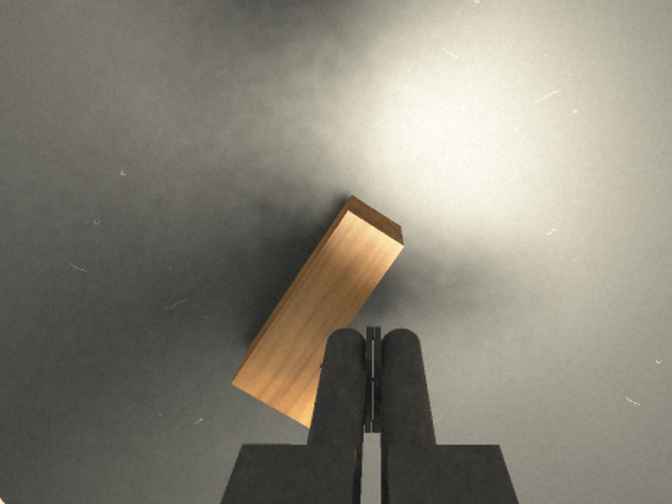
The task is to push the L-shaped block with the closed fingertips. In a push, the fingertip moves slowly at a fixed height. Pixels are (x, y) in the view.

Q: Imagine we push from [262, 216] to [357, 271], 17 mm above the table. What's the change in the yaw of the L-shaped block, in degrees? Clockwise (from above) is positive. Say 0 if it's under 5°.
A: 37
